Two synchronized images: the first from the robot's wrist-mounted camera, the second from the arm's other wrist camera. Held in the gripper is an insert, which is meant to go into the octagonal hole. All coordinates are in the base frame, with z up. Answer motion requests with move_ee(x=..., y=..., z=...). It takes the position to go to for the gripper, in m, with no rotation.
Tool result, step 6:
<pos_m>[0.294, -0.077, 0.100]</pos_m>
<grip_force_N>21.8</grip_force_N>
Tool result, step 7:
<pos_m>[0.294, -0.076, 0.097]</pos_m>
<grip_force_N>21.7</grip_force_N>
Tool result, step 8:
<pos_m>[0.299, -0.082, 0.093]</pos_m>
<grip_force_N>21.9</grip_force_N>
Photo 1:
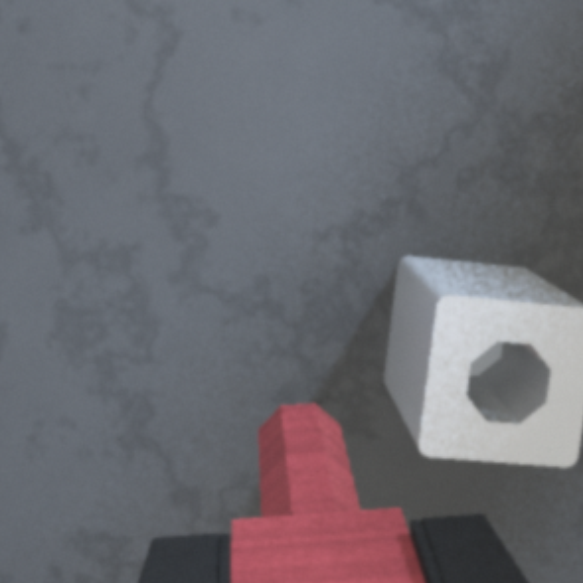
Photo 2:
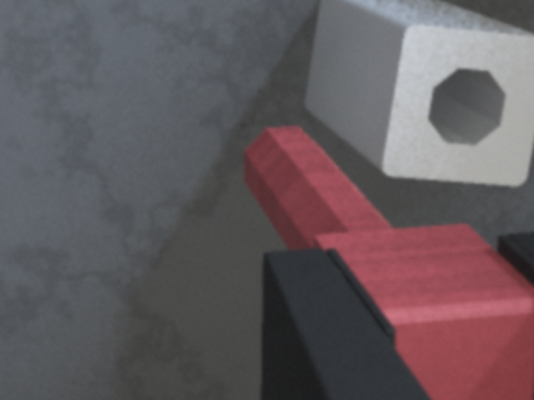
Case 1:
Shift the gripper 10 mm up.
move_ee(x=0.299, y=-0.082, z=0.103)

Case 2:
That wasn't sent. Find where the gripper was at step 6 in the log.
[0.294, -0.077, 0.100]

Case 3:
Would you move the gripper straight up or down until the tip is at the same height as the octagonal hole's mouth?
move_ee(x=0.299, y=-0.082, z=0.088)
